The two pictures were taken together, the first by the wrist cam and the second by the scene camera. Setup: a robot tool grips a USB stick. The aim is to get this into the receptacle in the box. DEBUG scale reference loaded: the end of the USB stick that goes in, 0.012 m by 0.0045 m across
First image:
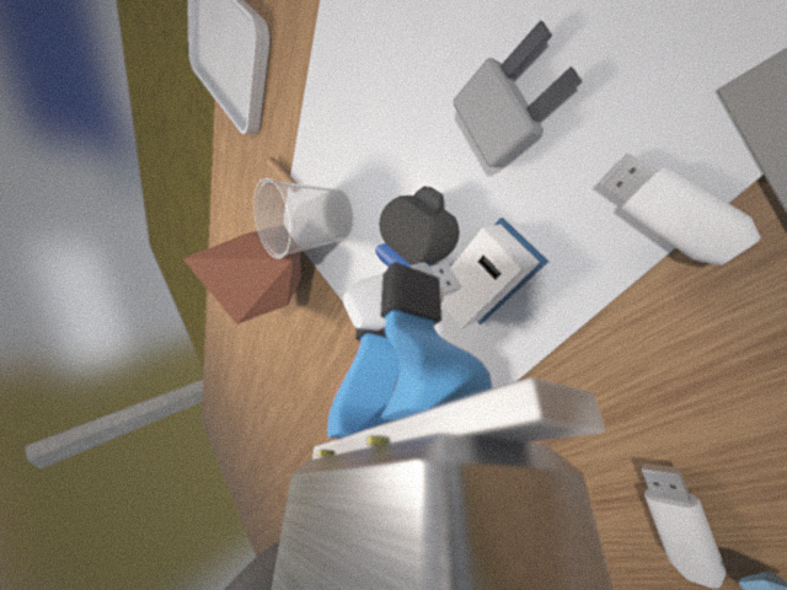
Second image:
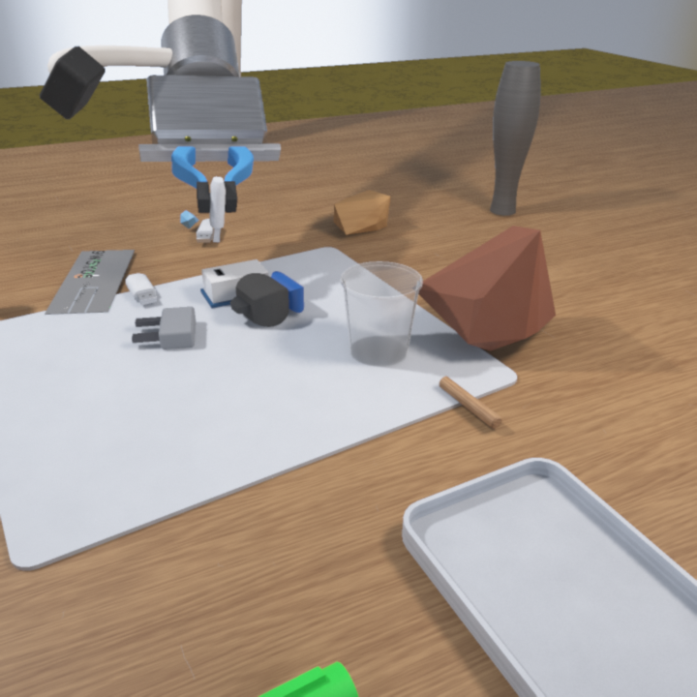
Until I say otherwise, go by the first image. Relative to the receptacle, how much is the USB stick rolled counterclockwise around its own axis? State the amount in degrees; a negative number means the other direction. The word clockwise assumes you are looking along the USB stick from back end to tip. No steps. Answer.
-11

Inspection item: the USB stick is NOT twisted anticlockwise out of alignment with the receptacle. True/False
True

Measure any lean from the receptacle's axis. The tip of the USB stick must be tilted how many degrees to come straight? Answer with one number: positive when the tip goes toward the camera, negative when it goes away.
-8°

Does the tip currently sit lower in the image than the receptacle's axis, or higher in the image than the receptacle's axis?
Higher

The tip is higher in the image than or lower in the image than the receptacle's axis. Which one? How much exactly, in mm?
1 mm higher

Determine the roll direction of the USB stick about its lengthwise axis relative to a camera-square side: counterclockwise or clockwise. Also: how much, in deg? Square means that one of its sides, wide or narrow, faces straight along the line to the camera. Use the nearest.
16° counterclockwise
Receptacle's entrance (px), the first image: (489, 267)
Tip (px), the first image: (451, 276)
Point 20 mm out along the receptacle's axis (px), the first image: (465, 275)
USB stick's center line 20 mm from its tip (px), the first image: (414, 289)
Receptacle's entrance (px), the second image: (219, 272)
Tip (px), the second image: (215, 239)
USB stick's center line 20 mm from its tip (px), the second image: (216, 213)
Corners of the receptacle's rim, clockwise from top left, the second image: (213, 269), (219, 268), (224, 275), (218, 276)
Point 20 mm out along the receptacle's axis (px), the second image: (216, 248)
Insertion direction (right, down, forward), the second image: [-0.01, 0.85, 0.53]
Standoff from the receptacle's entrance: 28 mm
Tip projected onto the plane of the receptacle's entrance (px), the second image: (219, 273)
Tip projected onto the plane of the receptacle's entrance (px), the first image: (487, 264)

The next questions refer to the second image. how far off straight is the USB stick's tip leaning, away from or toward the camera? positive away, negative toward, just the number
+2°

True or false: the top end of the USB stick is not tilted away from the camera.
True
